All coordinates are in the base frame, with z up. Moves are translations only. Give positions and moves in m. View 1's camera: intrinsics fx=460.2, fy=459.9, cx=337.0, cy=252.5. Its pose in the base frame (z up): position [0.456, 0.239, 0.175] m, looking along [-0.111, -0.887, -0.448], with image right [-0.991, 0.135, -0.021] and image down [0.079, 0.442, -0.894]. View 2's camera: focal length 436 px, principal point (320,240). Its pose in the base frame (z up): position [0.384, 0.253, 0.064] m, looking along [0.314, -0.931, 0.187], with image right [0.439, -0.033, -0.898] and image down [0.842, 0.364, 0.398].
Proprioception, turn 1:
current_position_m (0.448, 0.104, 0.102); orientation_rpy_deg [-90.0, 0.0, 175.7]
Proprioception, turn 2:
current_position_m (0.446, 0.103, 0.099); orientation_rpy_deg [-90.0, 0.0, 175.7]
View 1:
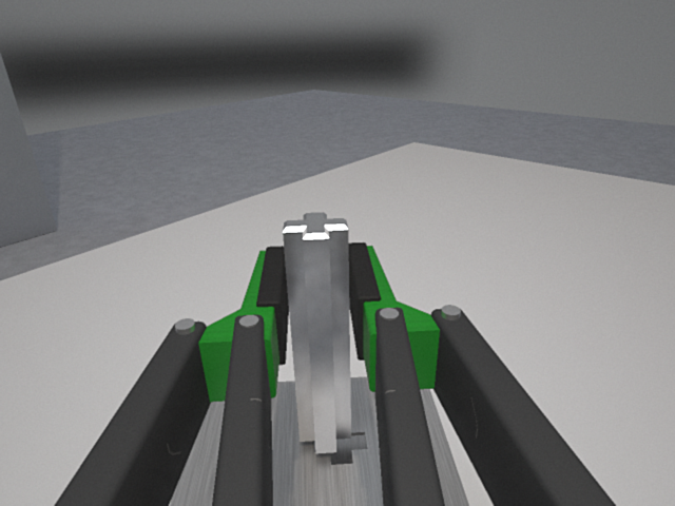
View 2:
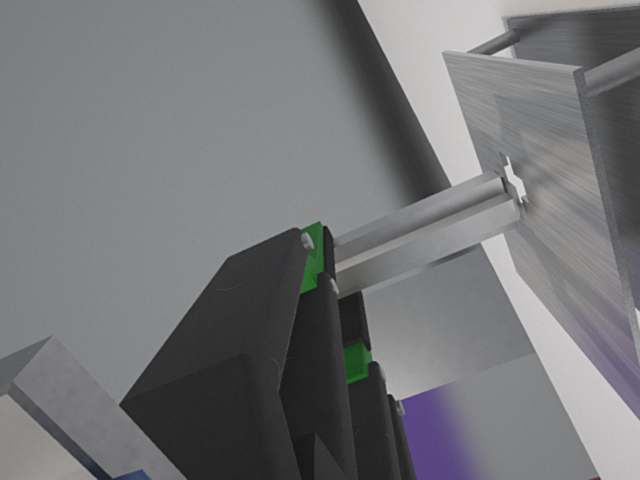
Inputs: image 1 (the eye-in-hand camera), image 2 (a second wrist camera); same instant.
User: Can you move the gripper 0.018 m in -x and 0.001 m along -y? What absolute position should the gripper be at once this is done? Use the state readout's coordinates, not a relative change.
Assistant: (0.428, 0.102, 0.099)

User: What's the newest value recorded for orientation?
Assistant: [-90.0, 0.0, 175.7]

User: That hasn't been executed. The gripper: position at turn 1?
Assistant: (0.448, 0.104, 0.102)
